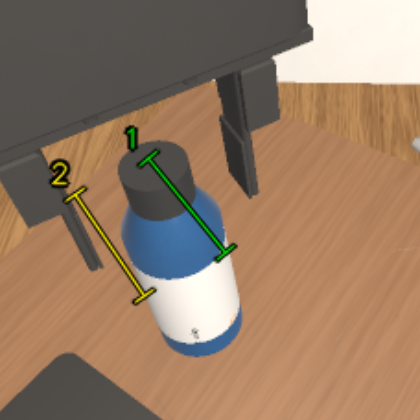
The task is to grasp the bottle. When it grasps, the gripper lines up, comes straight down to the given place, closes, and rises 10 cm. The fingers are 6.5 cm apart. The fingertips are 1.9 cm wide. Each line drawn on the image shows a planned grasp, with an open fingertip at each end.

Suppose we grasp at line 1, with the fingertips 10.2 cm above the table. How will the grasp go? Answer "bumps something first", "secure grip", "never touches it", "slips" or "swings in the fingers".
secure grip
